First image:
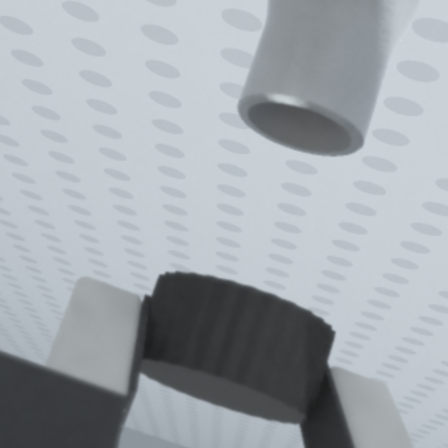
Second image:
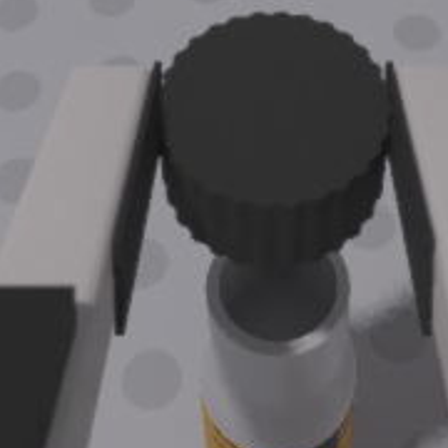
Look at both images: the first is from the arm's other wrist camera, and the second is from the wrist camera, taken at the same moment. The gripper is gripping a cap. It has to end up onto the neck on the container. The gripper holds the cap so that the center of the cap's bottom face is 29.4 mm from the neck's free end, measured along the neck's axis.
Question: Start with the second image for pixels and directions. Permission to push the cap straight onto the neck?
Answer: Yes. It's lined up and straight, so slide it straight on.
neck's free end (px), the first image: [299, 128]
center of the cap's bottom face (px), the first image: [245, 307]
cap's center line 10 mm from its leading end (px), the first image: [225, 371]
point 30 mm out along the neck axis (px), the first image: [240, 309]
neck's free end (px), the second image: [278, 283]
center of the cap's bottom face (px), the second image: [273, 166]
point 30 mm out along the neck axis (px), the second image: [278, 162]
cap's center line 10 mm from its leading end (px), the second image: [273, 117]
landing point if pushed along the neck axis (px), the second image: [273, 284]
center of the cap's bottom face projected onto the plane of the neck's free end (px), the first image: [303, 129]
